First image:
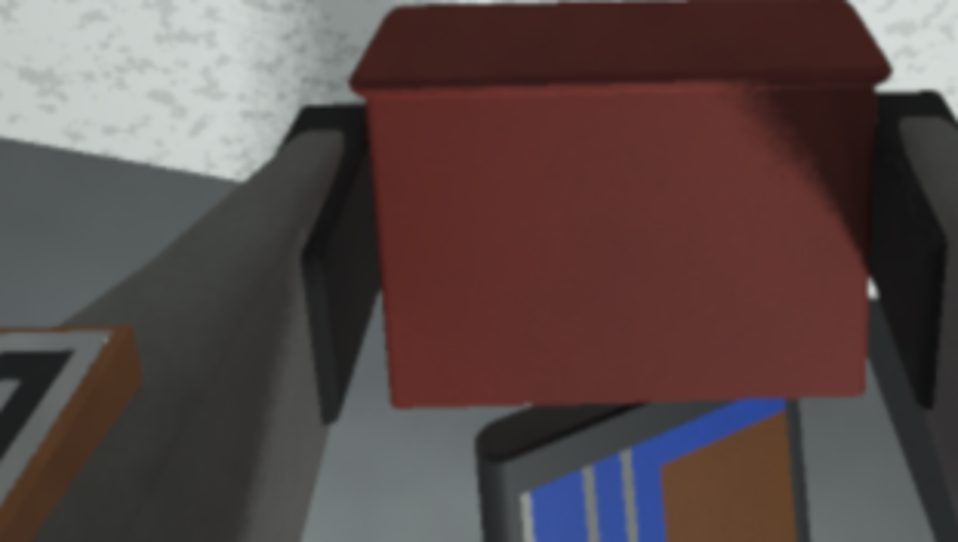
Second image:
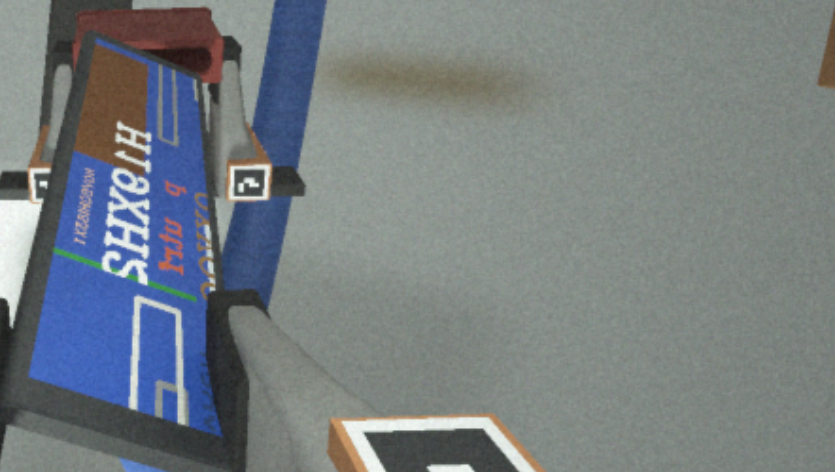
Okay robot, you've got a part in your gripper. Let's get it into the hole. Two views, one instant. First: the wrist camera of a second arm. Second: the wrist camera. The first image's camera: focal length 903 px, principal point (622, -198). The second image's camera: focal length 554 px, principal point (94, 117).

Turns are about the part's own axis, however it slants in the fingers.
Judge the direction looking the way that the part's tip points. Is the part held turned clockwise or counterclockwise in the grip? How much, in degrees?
25 deg clockwise
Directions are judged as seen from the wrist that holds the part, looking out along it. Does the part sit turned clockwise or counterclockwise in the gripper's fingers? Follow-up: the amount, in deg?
25 deg clockwise
